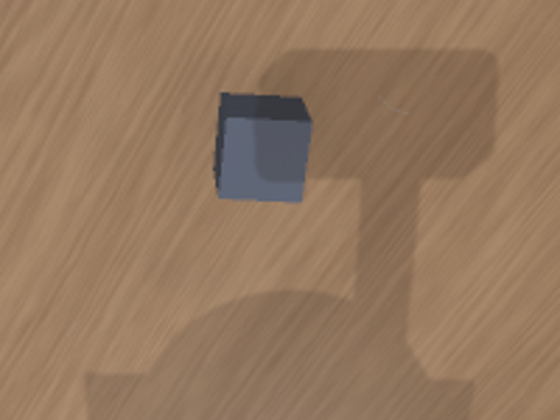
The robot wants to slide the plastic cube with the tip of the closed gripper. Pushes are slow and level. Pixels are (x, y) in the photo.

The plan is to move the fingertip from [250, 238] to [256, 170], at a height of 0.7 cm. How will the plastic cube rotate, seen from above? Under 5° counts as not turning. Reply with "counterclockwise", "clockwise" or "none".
none
